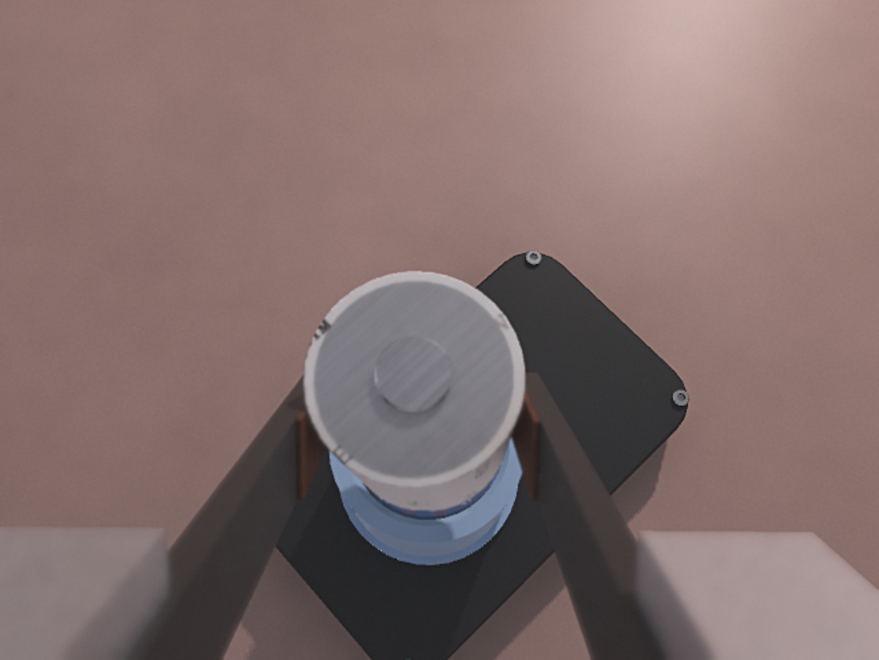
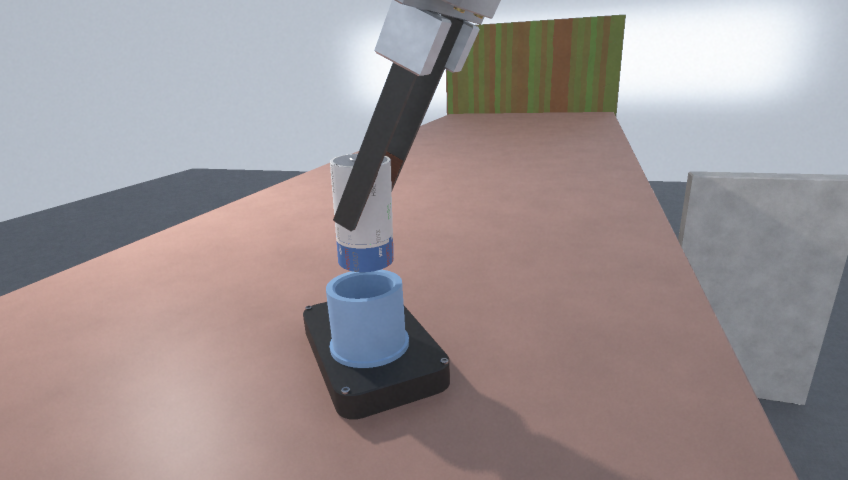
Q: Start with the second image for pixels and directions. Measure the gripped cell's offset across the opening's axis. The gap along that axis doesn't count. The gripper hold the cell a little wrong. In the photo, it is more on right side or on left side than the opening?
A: Right side

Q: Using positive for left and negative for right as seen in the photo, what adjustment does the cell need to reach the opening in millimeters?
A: +2.5 mm

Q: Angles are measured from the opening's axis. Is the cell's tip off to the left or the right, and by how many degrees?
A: The left, 1.7°

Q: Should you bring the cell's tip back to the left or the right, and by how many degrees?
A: The right, 1.7°

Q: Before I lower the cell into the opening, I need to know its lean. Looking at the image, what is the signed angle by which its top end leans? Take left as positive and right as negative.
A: -1.7°

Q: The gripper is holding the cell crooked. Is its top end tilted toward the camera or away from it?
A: toward

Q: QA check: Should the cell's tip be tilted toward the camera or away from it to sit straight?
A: The tip should be tilted 3.1° toward the camera.

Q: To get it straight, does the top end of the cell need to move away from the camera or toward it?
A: Away

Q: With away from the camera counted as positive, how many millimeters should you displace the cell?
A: 0.8 mm
